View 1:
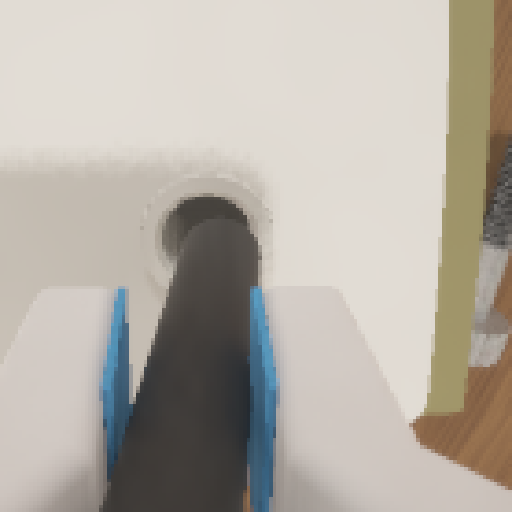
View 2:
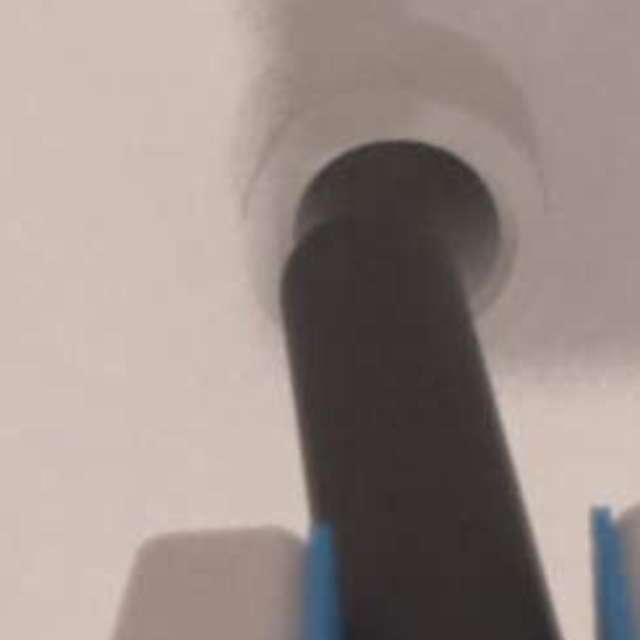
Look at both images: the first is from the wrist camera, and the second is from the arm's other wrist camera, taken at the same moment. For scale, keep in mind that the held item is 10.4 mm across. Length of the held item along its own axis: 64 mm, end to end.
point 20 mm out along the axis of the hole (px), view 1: (211, 307)
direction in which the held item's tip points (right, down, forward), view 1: [0.12, -0.41, 0.90]
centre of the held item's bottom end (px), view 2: (369, 288)
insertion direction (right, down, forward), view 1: [0.02, -0.47, 0.88]
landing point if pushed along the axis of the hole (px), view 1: (219, 239)
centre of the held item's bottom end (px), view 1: (220, 256)
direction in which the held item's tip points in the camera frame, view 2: [-0.12, -0.47, 0.87]
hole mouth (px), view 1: (207, 240)
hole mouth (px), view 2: (397, 241)
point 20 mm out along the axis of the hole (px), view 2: (402, 412)
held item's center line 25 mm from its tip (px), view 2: (424, 551)
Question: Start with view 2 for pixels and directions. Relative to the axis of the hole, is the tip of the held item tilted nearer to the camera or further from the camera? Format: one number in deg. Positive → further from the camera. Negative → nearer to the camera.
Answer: -3
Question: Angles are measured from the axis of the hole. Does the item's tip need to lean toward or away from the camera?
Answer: It needs to lean away from the camera.
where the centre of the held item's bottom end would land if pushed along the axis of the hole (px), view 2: (369, 245)
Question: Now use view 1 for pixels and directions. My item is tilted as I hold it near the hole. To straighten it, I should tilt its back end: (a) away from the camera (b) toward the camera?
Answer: a
